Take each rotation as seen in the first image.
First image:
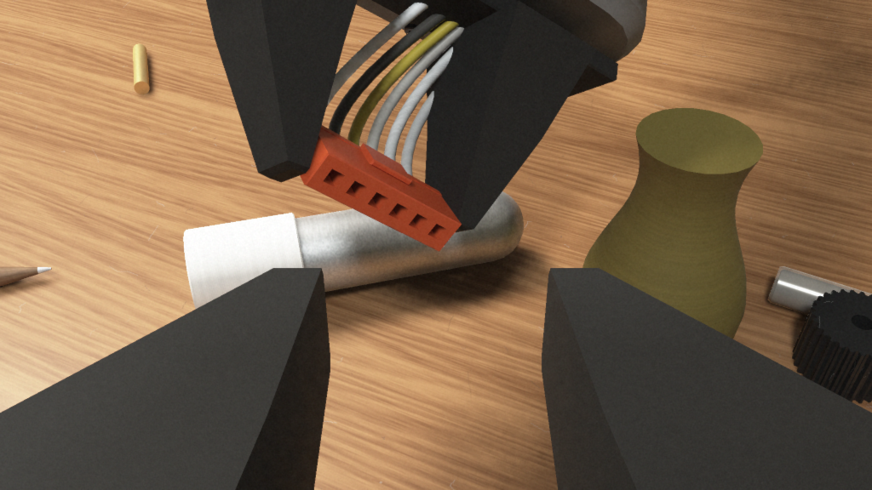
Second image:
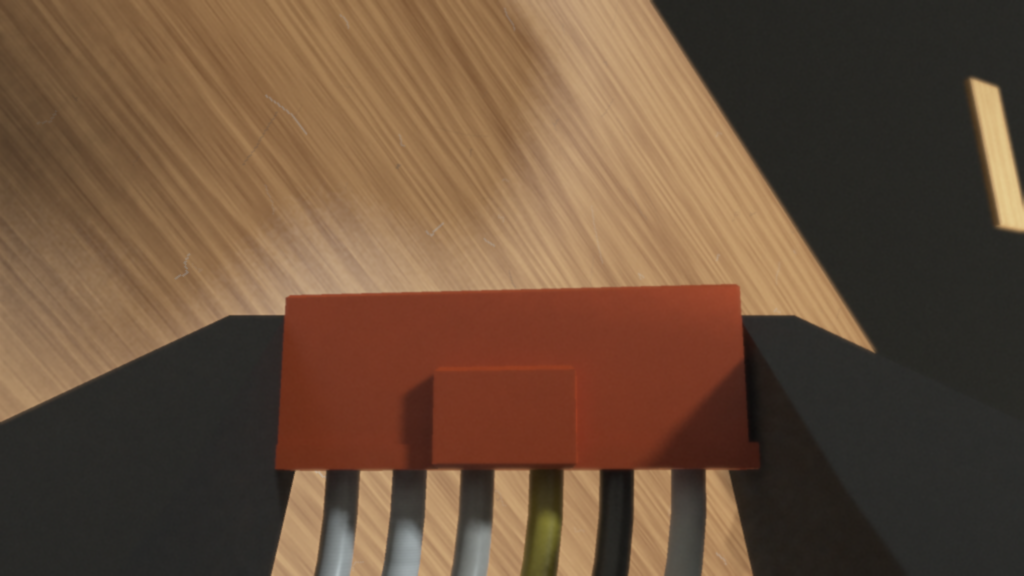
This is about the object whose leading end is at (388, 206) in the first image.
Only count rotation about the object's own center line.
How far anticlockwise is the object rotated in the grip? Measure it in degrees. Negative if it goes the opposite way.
-7

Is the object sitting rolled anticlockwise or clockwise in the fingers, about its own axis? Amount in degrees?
Clockwise, 7°
